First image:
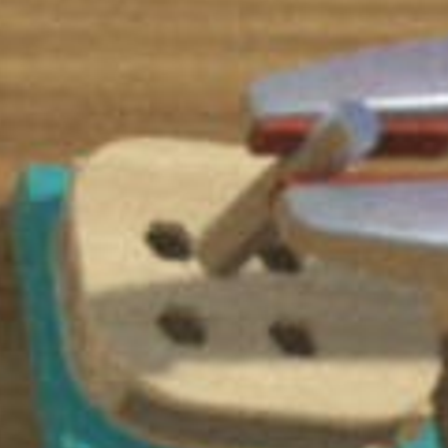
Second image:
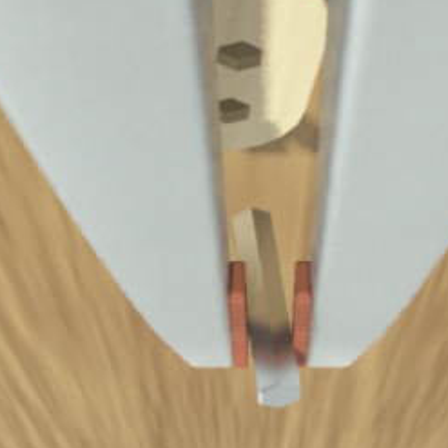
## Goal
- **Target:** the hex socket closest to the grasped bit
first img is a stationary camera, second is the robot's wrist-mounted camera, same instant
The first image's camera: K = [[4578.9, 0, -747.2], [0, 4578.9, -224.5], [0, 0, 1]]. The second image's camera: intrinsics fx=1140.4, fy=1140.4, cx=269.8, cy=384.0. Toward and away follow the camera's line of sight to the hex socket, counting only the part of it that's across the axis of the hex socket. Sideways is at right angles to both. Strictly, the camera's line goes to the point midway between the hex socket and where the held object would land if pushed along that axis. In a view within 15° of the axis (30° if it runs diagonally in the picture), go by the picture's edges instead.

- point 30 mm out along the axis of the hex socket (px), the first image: x=259, y=166
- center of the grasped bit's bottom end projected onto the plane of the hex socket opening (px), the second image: x=250, y=120
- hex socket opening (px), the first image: x=183, y=324

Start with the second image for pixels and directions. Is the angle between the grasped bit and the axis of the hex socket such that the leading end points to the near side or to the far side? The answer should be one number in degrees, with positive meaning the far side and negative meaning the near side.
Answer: 14

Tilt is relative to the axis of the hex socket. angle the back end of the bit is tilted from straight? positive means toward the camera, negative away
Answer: +14°
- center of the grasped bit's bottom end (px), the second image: x=251, y=220
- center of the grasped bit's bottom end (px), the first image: x=212, y=258

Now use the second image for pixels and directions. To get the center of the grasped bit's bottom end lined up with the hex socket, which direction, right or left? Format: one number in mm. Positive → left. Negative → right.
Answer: 3

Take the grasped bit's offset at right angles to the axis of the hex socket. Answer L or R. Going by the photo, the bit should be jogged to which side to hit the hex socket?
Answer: L
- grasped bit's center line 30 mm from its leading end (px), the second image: x=278, y=390

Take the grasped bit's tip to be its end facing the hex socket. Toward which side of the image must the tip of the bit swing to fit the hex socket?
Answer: Right
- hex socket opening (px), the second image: x=228, y=111
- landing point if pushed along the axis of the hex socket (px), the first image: x=170, y=346
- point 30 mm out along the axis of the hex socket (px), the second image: x=229, y=294

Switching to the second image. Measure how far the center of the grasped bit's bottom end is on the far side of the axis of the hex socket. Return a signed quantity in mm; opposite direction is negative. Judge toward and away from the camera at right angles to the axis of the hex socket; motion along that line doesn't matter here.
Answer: 3

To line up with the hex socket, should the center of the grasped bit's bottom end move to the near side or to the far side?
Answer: near side
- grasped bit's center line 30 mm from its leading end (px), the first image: x=355, y=123
